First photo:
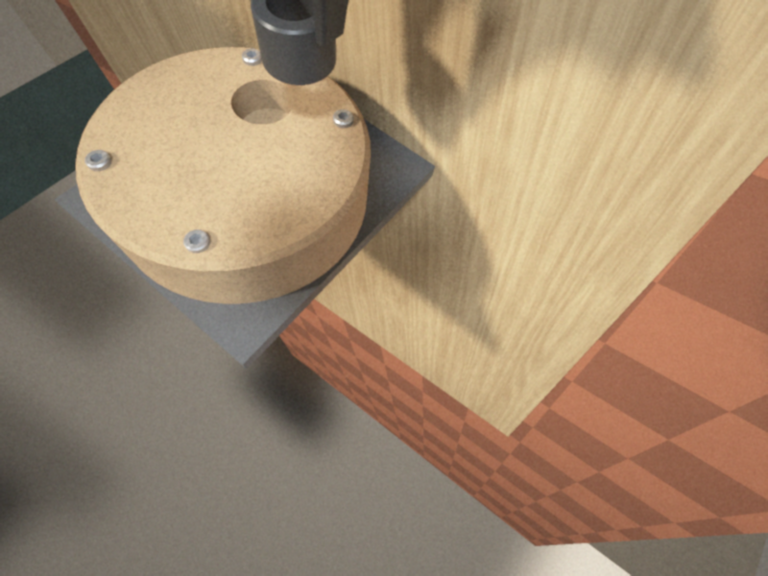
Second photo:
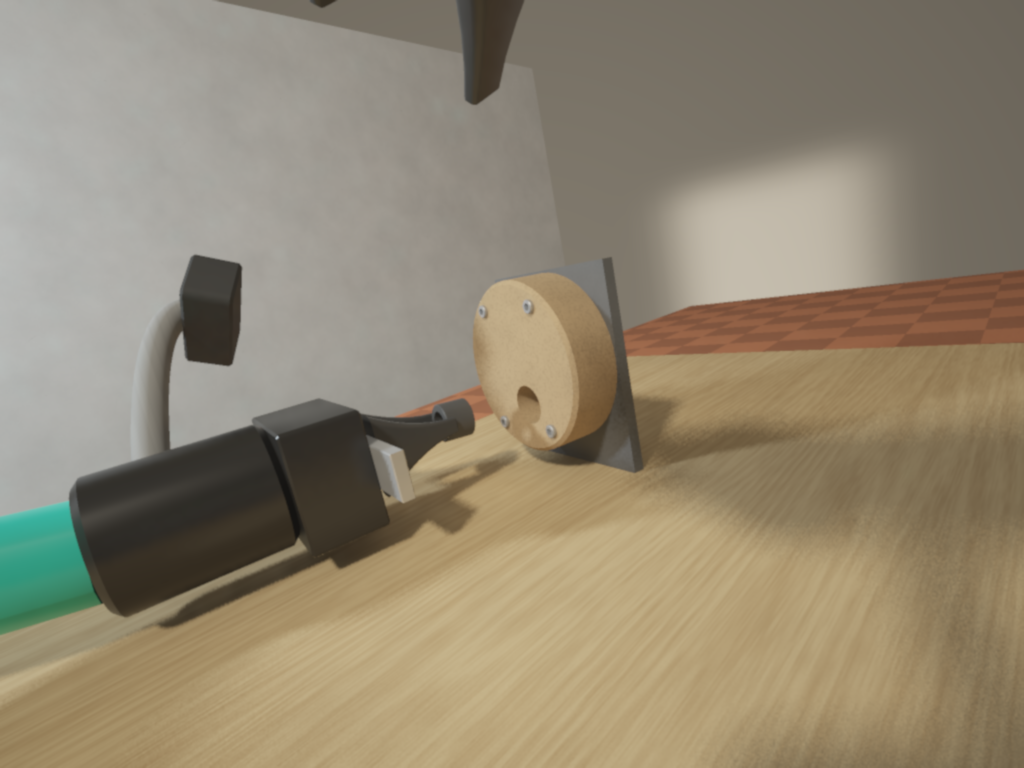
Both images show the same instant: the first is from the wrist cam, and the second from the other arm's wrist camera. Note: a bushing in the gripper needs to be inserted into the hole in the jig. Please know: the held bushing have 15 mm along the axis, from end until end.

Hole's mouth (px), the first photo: (262, 101)
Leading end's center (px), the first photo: (299, 57)
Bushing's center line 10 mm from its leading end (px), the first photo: (295, 22)
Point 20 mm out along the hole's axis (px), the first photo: (251, 46)
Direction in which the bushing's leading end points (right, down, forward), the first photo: [-0.08, 0.36, 0.93]
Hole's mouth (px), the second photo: (528, 404)
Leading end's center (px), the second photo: (466, 416)
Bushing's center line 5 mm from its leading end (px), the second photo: (457, 418)
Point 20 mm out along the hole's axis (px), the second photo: (496, 415)
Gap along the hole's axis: 27.0 mm
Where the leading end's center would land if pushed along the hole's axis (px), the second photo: (508, 402)
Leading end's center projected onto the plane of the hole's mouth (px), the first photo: (306, 131)

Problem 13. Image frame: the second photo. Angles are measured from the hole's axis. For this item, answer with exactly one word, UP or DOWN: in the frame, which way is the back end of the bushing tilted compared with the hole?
UP

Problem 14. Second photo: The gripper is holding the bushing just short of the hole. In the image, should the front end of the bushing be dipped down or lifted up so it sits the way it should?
up

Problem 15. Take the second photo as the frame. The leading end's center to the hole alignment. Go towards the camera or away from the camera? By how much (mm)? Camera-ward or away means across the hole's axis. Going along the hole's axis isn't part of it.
19.0 mm towards

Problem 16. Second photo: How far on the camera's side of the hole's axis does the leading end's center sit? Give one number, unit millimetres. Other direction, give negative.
-19.0

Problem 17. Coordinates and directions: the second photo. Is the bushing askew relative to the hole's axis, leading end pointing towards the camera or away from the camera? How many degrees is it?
1 deg towards

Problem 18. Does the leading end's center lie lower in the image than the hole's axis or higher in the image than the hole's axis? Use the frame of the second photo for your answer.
Higher

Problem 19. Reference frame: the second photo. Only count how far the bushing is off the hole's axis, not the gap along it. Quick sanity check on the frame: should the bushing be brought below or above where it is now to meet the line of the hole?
Below
